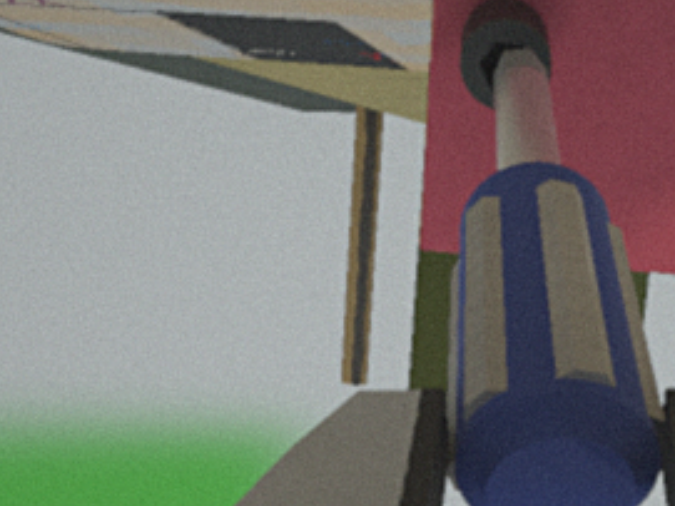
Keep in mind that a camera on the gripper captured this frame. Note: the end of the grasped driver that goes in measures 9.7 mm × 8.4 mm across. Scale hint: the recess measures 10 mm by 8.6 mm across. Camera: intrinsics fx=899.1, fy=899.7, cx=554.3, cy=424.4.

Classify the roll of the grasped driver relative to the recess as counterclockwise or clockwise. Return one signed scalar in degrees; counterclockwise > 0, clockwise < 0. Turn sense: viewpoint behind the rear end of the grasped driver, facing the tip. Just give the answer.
15
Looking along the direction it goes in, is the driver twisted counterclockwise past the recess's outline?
Yes.
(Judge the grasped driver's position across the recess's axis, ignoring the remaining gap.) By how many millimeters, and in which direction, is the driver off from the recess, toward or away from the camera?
0.8 mm away from the camera
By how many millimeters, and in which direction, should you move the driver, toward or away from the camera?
0.8 mm toward the camera
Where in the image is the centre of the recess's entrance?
(506, 67)
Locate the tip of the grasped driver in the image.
(519, 71)
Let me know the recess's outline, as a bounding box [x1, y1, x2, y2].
[480, 42, 531, 92]
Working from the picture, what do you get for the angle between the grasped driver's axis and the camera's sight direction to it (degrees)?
21
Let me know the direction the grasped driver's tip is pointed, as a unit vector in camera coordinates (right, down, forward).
[-0.07, -0.68, 0.73]
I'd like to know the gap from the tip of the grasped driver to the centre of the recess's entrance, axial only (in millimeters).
0.2
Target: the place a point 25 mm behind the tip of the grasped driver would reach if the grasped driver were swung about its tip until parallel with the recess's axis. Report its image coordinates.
(524, 130)
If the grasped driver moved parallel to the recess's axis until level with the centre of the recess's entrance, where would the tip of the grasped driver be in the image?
(519, 71)
